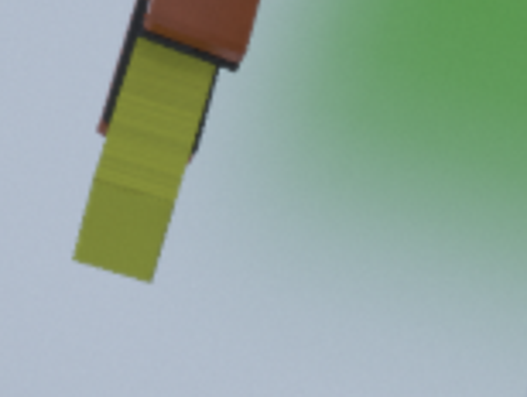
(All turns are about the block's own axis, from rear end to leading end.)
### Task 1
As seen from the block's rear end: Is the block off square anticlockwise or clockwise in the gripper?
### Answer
clockwise

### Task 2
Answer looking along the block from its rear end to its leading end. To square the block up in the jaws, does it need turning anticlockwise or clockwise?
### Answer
anticlockwise

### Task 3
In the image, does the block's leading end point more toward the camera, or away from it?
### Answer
toward

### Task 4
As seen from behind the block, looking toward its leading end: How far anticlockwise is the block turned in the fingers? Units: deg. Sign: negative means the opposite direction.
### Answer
-6.2
